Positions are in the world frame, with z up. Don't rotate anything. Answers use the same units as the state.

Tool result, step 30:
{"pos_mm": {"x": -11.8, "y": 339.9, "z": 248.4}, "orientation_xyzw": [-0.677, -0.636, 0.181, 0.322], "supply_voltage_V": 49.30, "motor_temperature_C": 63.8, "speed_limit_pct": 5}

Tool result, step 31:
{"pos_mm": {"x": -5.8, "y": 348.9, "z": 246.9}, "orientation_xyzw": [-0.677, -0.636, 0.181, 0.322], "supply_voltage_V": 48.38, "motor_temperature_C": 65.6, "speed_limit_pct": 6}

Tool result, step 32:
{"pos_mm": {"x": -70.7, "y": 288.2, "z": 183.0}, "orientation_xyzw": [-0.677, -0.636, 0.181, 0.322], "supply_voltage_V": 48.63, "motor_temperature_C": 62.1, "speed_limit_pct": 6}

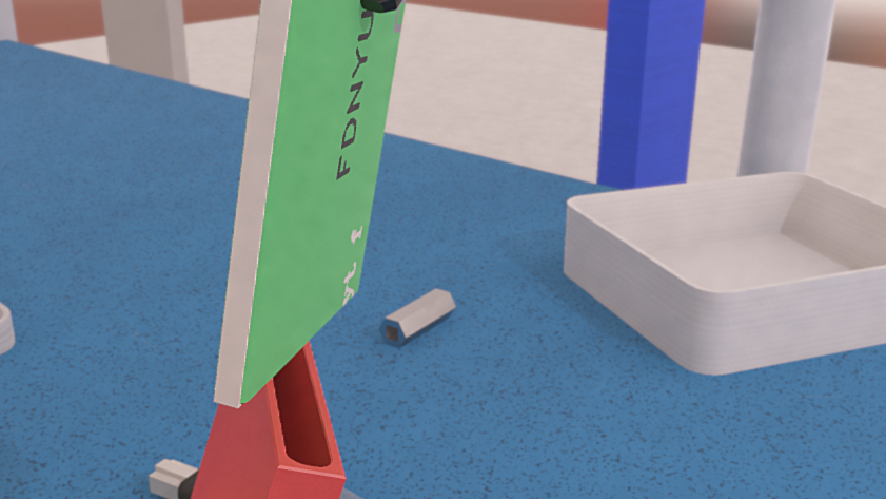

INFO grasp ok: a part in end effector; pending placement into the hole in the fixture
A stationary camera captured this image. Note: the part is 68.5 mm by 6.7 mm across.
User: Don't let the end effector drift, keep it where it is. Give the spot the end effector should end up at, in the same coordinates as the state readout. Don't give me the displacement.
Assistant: {"x": -70.7, "y": 288.2, "z": 183.0}
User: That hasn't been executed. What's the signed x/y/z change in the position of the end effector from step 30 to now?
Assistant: {"x": -58.9, "y": -51.7, "z": -65.4}
